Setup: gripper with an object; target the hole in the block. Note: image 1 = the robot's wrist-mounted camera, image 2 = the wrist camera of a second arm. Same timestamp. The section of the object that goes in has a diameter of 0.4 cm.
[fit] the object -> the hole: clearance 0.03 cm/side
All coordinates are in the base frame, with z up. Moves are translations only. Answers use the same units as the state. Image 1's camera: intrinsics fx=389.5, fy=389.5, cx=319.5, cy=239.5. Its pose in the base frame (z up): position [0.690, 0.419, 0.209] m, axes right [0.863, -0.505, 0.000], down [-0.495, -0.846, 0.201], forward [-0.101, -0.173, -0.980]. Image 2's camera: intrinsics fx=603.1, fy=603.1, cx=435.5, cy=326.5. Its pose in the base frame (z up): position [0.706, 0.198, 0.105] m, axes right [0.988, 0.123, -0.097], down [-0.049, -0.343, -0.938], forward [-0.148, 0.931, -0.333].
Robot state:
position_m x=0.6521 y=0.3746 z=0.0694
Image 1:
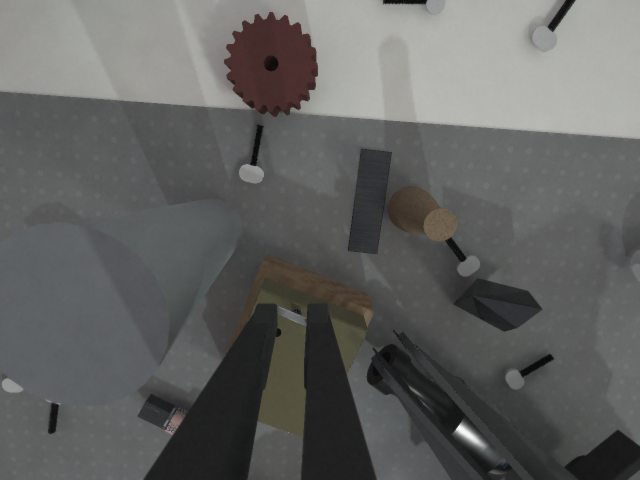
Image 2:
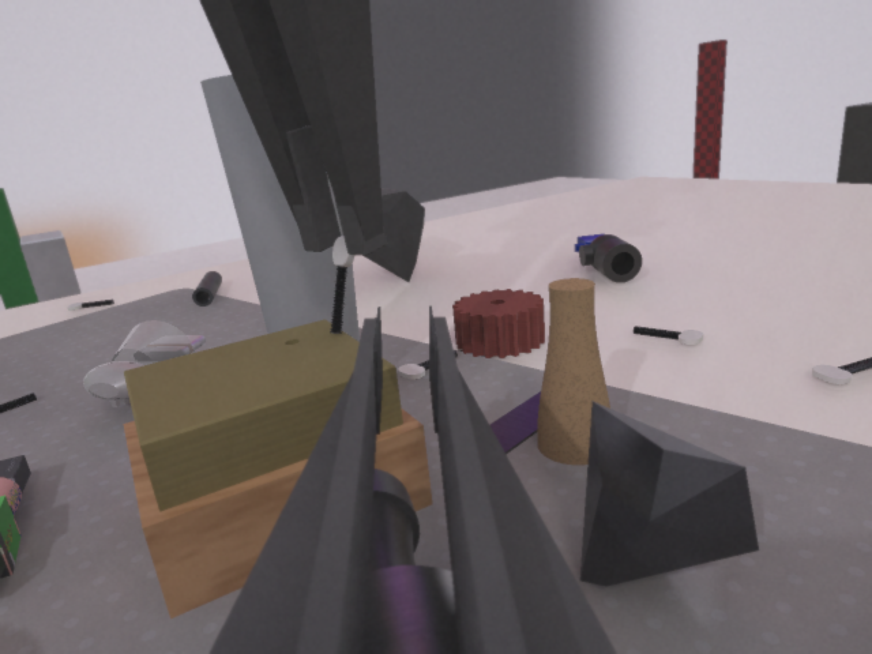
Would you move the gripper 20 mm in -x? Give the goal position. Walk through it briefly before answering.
Now at x=0.6521 y=0.3746 z=0.0694
Move by x=-0.0200 y=0.0000 z=0.0000
x: 0.6521 - 0.0200 = 0.6321
y: 0.3746 + 0.0000 = 0.3746
z: 0.0694 + 0.0000 = 0.0694
Answer: x=0.6321 y=0.3746 z=0.0694
